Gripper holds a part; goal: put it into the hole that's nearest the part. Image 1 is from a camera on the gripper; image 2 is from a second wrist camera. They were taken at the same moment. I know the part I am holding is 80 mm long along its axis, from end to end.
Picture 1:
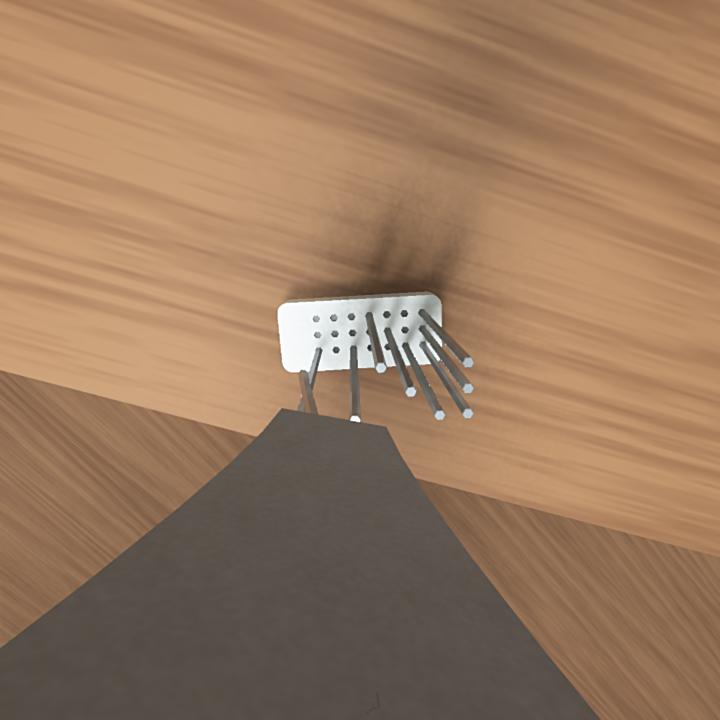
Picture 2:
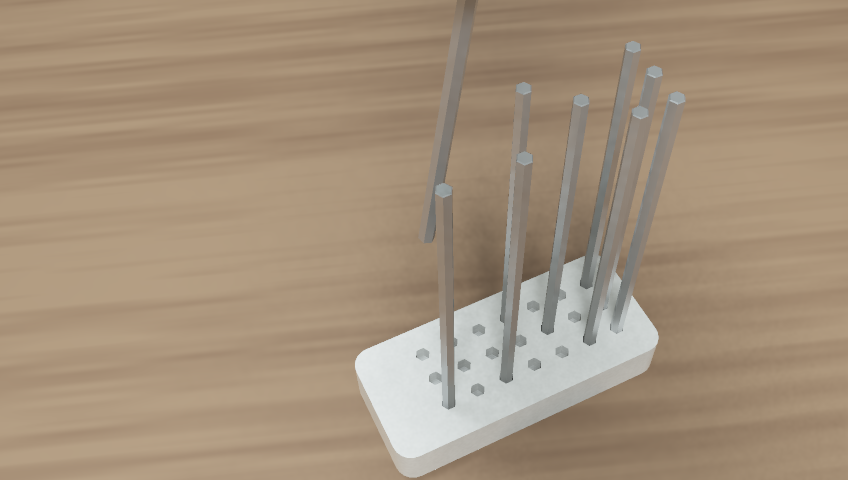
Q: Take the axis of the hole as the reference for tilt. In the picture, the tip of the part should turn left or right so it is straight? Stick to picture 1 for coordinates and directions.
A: right
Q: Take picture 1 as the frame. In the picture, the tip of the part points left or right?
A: left
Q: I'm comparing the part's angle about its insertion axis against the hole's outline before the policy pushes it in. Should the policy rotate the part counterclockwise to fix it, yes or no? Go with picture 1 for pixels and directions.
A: Yes.
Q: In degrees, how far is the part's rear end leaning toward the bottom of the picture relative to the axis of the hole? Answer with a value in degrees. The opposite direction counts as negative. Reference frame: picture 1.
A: -1
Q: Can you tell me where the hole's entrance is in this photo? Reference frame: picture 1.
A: (317, 335)
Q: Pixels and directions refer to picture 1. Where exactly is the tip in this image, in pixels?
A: (302, 373)
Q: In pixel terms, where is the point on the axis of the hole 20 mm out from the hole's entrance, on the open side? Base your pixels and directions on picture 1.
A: (313, 346)
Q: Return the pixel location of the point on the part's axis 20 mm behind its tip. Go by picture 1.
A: (307, 394)
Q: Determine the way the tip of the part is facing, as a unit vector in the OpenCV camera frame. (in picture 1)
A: [-0.18, -0.24, 0.96]
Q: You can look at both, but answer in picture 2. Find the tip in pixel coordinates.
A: (426, 238)
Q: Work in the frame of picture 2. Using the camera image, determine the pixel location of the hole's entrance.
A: (435, 378)
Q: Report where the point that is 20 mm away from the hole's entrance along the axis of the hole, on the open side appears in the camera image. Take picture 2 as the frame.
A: (433, 334)
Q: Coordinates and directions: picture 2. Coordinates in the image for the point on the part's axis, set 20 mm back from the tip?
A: (440, 159)
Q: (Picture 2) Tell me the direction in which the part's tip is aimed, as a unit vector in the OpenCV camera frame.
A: [-0.11, 0.63, 0.77]
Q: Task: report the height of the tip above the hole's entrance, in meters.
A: 0.055
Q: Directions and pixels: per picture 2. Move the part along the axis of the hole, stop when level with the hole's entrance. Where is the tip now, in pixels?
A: (433, 378)
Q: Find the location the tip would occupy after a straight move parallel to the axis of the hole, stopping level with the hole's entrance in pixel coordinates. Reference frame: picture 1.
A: (316, 334)
